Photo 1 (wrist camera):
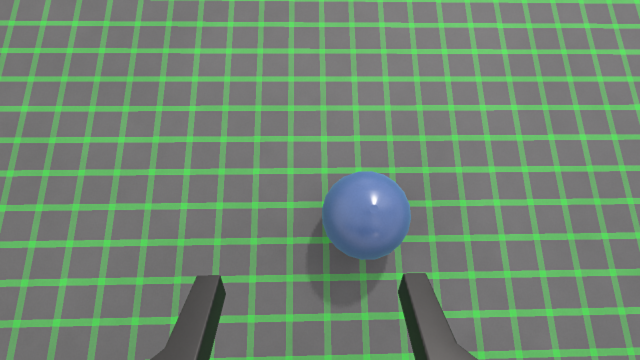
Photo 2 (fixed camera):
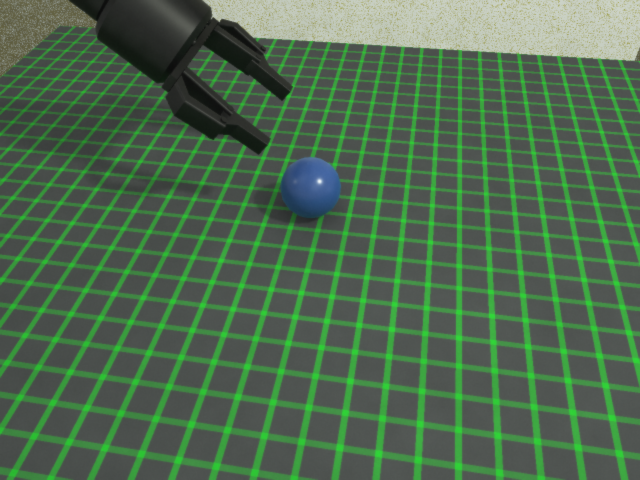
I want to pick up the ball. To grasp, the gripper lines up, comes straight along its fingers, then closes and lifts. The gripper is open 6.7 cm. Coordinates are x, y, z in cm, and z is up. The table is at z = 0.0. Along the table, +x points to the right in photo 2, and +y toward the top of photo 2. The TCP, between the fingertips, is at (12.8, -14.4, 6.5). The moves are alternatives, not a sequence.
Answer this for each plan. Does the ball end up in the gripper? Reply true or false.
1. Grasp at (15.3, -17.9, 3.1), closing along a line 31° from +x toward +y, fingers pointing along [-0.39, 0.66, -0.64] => true
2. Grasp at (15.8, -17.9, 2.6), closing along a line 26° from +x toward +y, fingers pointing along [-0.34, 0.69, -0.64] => true
